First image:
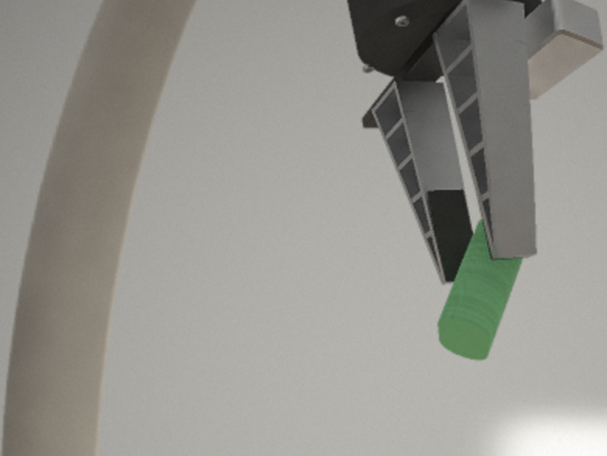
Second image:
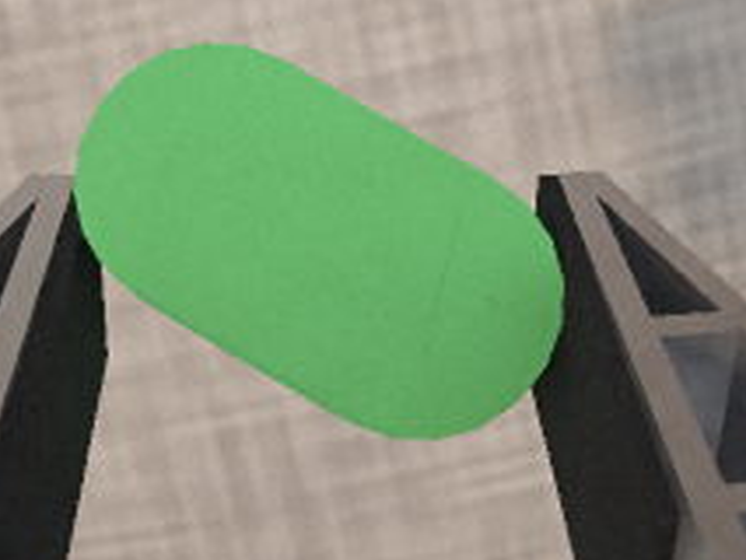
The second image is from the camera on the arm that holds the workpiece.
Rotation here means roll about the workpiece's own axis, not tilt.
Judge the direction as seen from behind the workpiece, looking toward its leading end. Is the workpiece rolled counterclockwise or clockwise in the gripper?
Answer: clockwise
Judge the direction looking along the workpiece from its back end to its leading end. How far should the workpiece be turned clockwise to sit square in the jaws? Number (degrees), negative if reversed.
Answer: -31
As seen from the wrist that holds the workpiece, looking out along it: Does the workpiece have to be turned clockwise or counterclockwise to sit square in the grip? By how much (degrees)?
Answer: 31° counterclockwise
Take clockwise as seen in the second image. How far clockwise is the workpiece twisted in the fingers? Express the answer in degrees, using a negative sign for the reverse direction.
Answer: 31
